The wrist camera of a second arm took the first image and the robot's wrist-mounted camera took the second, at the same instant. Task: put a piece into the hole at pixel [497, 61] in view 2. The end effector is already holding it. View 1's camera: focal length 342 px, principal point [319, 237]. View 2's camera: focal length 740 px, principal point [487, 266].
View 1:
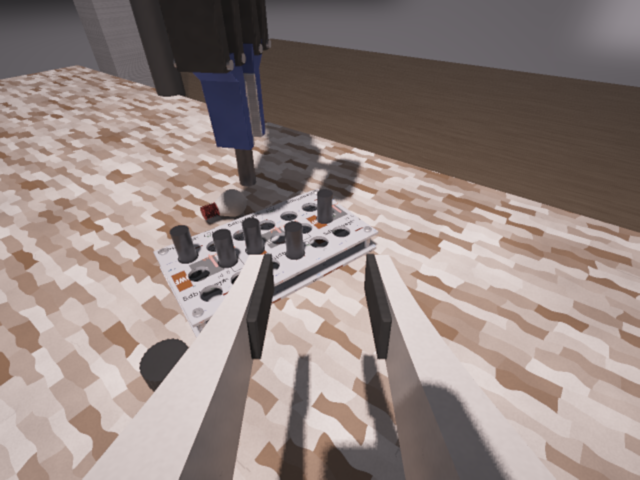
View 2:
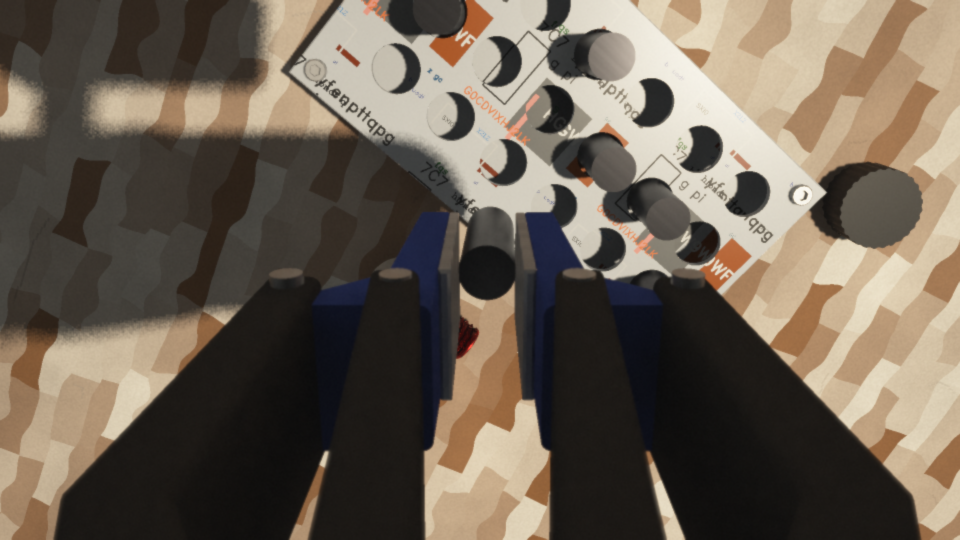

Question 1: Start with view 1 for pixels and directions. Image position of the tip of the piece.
[248, 182]
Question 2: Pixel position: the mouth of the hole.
[303, 228]
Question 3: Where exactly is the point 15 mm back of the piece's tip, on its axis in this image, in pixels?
[245, 162]
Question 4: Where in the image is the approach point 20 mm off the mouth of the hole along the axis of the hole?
[302, 205]
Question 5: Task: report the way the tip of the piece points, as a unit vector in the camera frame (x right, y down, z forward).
[-0.01, 0.79, 0.61]
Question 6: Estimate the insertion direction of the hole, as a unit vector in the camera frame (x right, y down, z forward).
[0.01, 0.78, 0.63]
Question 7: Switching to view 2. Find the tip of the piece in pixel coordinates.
[490, 229]
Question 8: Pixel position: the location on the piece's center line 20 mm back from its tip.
[488, 250]
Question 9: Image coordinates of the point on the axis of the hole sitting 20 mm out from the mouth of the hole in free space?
[498, 64]
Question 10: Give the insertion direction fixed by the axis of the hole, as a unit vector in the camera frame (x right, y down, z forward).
[0.00, -0.30, 0.95]
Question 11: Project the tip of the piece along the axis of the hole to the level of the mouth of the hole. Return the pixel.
[490, 201]
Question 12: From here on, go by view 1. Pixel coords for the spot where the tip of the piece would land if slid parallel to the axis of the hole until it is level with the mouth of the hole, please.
[254, 220]
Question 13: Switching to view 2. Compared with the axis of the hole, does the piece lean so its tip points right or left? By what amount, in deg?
1 degree right
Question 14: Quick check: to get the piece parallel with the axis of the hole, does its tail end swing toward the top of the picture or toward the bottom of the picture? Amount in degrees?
1 degree down
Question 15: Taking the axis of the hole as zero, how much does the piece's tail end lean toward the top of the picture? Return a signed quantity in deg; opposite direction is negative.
+1
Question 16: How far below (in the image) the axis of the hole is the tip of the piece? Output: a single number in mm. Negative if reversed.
+38.9
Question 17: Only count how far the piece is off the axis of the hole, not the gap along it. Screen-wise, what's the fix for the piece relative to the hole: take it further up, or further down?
Take it further up on the screen.
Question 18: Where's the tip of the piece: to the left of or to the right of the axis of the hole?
Left
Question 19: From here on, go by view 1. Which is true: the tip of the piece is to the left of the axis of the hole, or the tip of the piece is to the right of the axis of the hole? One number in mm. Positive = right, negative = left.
-35.3
